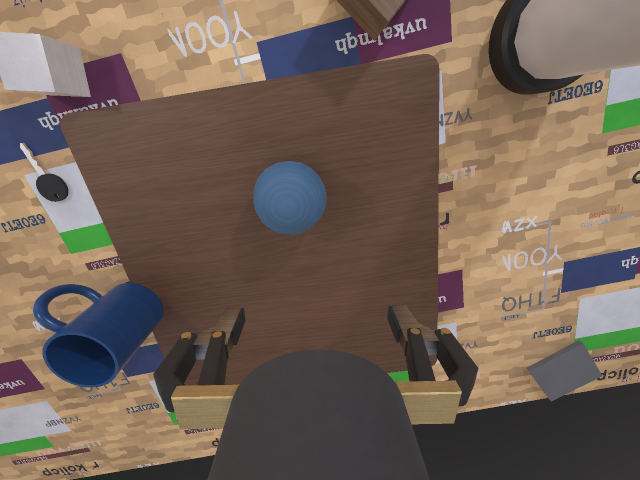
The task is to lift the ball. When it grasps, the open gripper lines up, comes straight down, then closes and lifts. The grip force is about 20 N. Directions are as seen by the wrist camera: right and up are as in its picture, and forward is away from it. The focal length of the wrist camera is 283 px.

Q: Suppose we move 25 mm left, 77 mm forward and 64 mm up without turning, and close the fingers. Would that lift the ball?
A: No.
